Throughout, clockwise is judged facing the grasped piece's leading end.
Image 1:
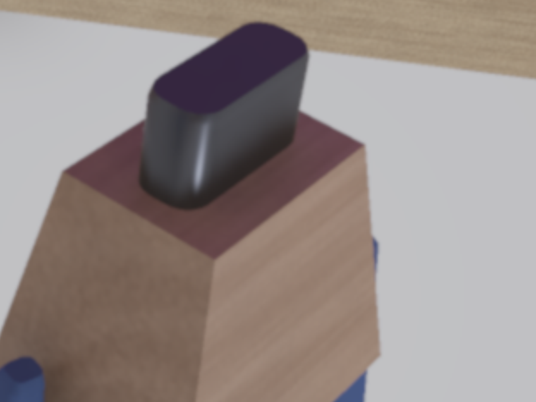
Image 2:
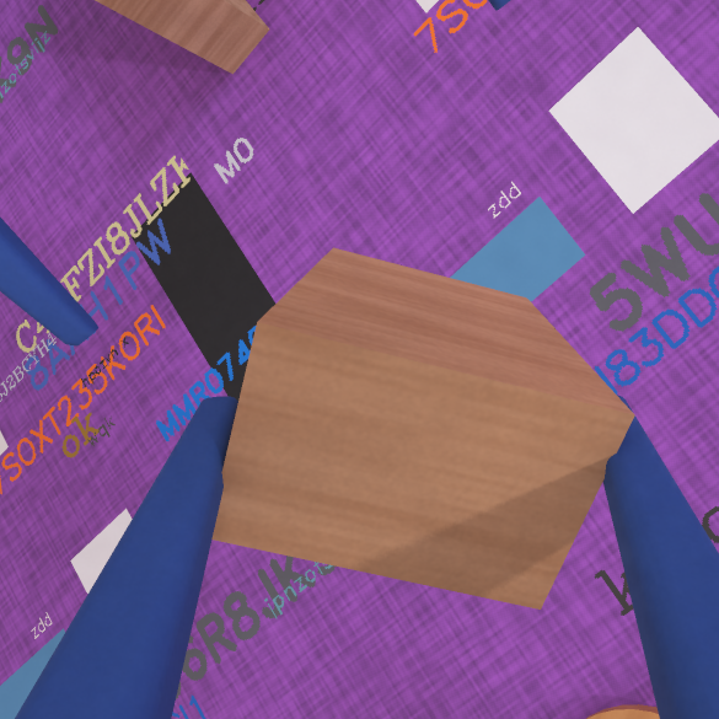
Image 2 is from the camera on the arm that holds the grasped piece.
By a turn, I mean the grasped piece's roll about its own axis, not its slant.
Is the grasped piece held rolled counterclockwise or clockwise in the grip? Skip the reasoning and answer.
counterclockwise
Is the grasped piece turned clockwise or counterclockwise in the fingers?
counterclockwise
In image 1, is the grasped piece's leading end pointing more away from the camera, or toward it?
toward
